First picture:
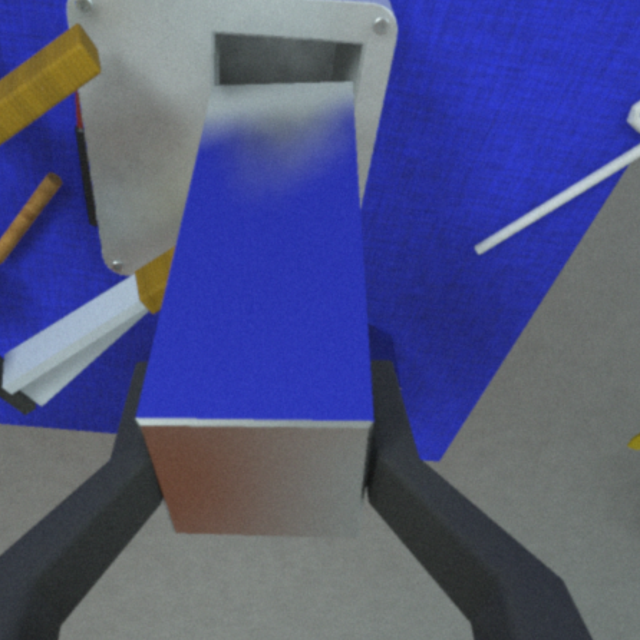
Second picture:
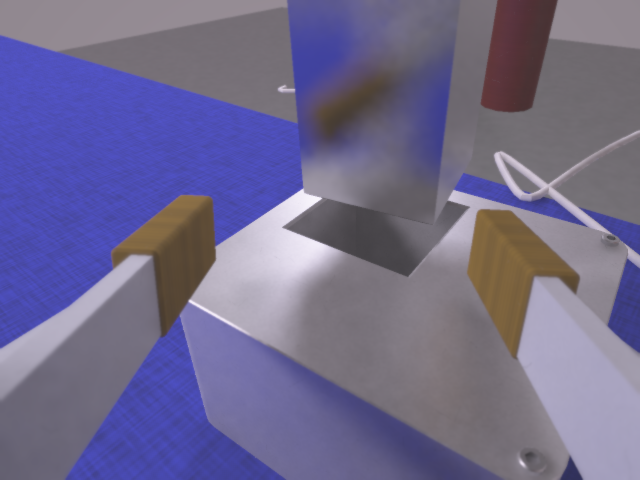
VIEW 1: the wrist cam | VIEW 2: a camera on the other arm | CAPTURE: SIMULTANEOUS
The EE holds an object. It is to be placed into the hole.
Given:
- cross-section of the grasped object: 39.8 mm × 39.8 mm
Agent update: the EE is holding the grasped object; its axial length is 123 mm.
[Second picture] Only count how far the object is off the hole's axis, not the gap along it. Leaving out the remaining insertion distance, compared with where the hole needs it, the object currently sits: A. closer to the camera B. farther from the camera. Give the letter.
A
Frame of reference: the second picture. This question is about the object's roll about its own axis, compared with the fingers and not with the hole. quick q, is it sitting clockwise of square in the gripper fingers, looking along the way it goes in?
no
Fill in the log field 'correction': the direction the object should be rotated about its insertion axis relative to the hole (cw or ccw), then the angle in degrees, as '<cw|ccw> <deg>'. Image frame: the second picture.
cw 7
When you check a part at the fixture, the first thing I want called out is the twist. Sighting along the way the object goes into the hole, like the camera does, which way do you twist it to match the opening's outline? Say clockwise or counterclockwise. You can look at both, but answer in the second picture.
clockwise
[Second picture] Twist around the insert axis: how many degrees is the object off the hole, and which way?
7°, counterclockwise
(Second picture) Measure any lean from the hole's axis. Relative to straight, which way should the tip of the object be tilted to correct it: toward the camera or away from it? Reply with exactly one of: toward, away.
toward
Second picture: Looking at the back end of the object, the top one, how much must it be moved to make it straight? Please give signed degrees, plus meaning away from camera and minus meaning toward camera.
+3°
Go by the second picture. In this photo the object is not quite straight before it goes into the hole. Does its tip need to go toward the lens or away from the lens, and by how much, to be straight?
Toward the lens, 3°
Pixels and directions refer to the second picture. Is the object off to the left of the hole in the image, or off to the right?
It's off to the right.
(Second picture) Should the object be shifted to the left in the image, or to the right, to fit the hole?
It should be shifted to the left.
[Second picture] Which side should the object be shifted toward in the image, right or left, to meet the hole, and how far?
Left, 3.1 mm
